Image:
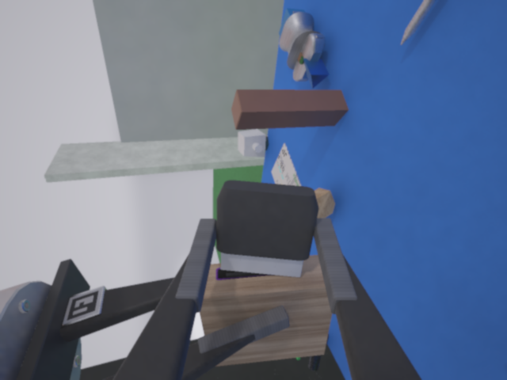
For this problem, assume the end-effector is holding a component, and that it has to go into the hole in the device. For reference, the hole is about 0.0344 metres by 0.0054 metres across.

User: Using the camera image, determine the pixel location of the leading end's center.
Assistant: (260, 269)

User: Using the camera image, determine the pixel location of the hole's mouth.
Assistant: (256, 270)

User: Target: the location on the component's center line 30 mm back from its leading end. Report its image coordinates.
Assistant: (266, 210)

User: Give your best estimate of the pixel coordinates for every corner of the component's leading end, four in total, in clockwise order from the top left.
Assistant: (222, 262), (299, 269), (300, 277), (220, 270)

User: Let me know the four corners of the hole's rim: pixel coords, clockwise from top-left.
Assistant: (217, 269), (294, 262), (296, 271), (217, 279)

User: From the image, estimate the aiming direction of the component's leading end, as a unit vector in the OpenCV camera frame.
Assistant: [-0.07, 0.89, 0.44]

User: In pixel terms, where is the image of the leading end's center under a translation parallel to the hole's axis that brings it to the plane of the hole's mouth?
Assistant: (260, 272)

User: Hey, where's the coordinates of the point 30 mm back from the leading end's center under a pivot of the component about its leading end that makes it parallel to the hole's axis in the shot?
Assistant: (259, 214)

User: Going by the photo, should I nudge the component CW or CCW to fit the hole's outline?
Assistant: Nudge it 9° CCW.

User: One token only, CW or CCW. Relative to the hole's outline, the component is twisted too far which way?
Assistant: CW

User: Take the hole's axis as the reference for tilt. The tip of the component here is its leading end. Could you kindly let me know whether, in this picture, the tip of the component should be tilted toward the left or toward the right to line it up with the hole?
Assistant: The tip should be tilted toward the right.

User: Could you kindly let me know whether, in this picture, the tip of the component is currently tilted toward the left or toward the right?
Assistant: The tip is tilted toward the left.

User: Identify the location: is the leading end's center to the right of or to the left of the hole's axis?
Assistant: Right

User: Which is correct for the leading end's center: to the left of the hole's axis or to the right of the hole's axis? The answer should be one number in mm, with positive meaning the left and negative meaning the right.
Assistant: -1.6

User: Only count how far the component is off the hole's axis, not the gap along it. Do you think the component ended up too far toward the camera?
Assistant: Yes

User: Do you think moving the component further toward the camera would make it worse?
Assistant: Yes

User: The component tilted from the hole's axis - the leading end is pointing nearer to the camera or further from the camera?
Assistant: Nearer

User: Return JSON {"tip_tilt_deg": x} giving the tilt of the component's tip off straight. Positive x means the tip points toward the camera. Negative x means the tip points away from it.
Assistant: {"tip_tilt_deg": 6}

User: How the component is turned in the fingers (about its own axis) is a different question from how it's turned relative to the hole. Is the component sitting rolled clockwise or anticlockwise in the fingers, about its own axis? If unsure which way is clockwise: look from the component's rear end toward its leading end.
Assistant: Clockwise

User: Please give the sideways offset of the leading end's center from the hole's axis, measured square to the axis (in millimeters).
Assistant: 2.1 mm
